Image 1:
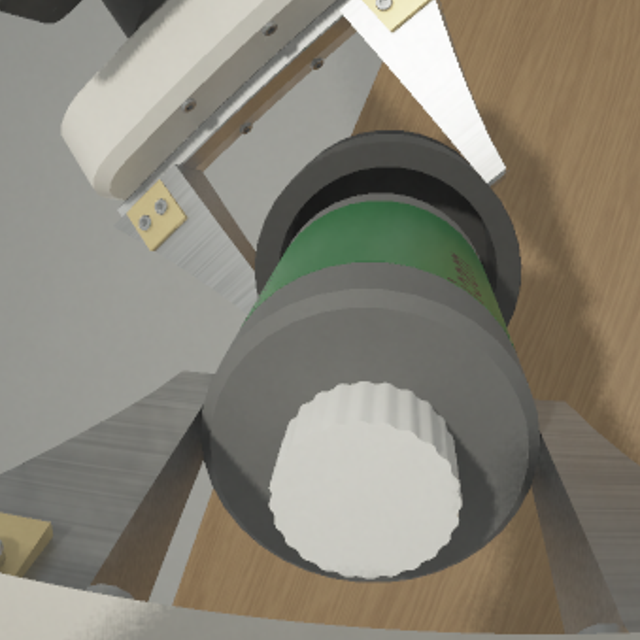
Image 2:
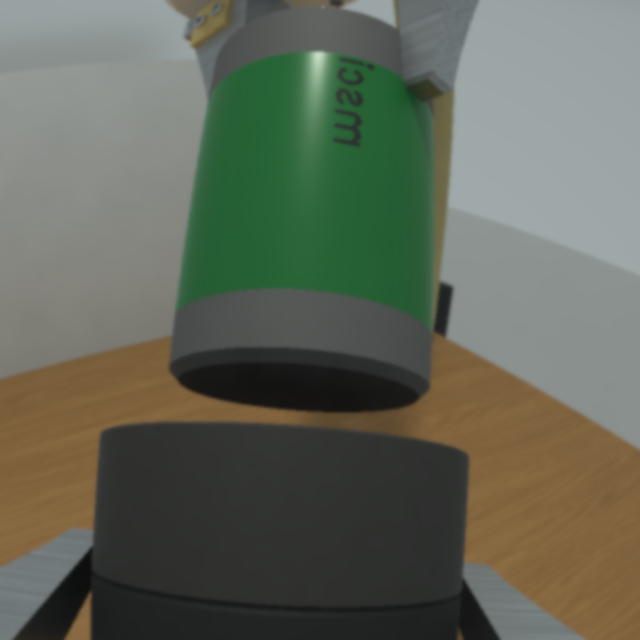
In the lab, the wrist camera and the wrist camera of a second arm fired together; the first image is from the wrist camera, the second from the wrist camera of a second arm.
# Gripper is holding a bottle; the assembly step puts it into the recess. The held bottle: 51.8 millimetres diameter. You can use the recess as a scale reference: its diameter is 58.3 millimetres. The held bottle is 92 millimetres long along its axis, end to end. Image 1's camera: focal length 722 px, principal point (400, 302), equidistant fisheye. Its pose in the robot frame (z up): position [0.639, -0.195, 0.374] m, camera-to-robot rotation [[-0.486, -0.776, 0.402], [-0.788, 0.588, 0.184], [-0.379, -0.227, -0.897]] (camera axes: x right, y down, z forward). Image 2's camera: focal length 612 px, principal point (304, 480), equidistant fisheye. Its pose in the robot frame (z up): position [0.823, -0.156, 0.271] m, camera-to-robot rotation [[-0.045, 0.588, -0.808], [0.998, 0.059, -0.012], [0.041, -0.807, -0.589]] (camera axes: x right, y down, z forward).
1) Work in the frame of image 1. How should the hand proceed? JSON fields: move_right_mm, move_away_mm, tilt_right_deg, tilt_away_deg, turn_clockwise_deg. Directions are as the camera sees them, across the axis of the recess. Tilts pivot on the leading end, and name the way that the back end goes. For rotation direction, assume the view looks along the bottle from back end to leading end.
{"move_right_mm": 1.4, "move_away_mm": -1.5, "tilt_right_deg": 0, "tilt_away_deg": -1, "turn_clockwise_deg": 0}

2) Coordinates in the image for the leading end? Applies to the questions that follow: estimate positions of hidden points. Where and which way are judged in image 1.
(381, 293)

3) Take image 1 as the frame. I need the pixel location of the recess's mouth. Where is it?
(387, 276)

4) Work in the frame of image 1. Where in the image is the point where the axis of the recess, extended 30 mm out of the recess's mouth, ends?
(386, 312)

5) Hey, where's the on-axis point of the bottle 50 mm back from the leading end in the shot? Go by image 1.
(374, 377)

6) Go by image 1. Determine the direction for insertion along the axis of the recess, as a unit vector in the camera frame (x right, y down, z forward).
[-0.01, -0.31, 0.95]

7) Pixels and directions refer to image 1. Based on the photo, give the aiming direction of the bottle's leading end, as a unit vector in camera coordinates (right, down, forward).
[0.00, -0.32, 0.95]

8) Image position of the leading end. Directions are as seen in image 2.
(298, 391)

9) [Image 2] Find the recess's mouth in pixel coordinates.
(284, 447)

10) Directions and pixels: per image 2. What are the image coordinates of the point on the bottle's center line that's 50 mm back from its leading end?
(315, 173)

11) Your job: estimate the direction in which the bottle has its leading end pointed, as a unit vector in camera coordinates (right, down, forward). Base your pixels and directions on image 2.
[-0.07, 1.00, -0.05]

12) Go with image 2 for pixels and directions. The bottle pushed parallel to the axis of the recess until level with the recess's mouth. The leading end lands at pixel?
(294, 448)

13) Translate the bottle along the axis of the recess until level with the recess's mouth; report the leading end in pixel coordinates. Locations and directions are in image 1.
(382, 281)
